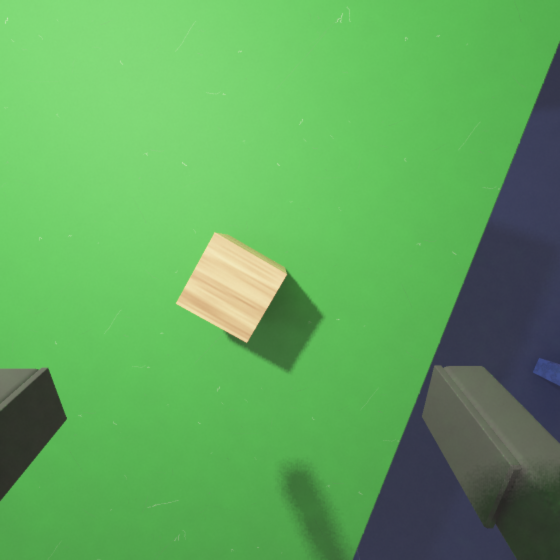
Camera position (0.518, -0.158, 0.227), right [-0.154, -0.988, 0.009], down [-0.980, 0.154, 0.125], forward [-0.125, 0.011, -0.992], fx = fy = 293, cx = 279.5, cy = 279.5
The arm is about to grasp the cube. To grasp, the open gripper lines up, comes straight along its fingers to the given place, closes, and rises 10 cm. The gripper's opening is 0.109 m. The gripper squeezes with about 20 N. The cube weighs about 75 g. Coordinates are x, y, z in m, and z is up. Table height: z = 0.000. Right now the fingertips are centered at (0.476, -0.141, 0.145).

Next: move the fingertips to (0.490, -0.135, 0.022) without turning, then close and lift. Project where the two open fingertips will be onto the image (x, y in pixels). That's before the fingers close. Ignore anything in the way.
(175, 286) and (329, 286)

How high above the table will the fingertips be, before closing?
0.022 m

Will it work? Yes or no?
Yes
